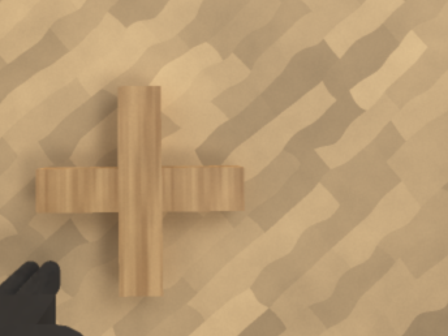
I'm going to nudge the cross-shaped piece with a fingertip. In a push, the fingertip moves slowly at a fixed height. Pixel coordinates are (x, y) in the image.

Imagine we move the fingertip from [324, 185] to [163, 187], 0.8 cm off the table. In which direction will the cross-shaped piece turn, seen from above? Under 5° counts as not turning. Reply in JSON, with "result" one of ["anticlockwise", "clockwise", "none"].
{"result": "none"}
